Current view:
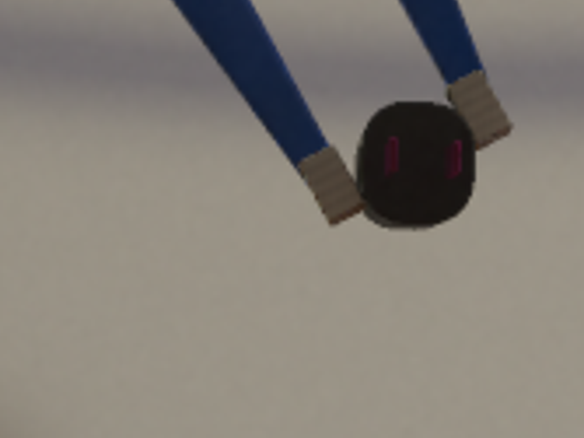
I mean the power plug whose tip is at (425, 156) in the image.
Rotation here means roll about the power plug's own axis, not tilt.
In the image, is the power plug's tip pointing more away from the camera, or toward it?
toward
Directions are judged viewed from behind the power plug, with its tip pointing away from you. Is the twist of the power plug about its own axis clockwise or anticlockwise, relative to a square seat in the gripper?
anticlockwise
